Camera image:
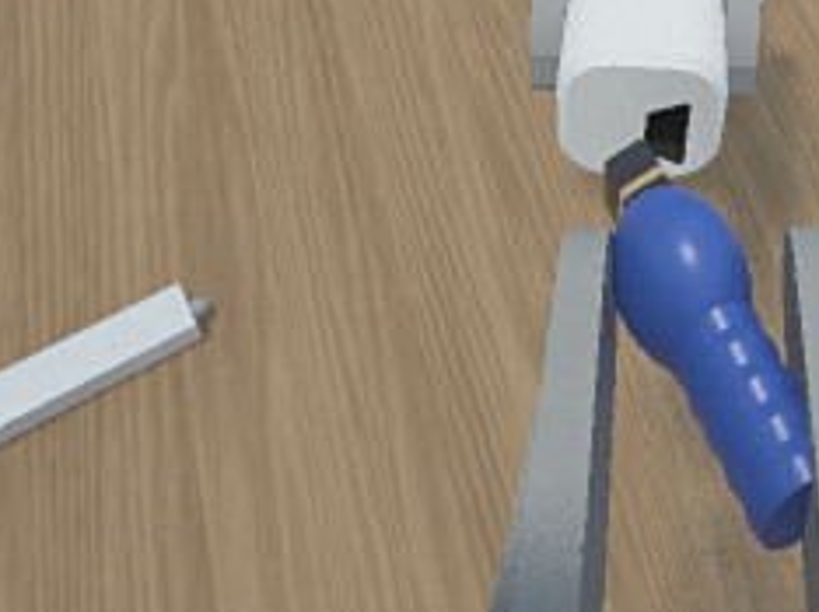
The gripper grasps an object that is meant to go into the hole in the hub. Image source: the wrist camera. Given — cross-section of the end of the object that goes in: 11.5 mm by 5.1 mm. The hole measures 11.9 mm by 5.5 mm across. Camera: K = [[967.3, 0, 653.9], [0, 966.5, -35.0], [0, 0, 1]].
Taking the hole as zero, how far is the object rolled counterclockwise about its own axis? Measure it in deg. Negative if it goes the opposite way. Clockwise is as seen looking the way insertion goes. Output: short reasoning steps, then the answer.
Across its tip, its midline runs from [603, 180] to [641, 168]
Matched to the hole, that would run from [603, 180] to [641, 168]
So it's rolled about 0°
Final answer: 0

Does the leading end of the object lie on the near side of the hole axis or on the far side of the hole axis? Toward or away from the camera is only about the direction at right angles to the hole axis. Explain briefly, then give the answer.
Tip at [622, 174], hole at [666, 134]
Gap along the axis ≈ 9.1 mm
Pushed straight in, it lands at [626, 115]
Its miss has a component of 17.4 px to the near side
Scale that way ≈ 5.26 px/mm
Offset = 17.4 / 5.26 = 3.3 mm
Final answer: near side

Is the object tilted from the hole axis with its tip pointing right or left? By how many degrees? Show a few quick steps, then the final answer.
Tip at [622, 174]
30 mm back along its center line: [747, 404]
If it were straight, that would be at [608, 435]
The difference has a component of 139.3 px right
At about 10.64 px/mm, that's 139.3 / 10.64 = 13.1 mm
Its tail end leans asin(13.1 / 30) = 26° that way, so its tip points left
Final answer: left, 26 degrees
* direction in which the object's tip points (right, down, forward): [-0.42, -0.58, 0.70]
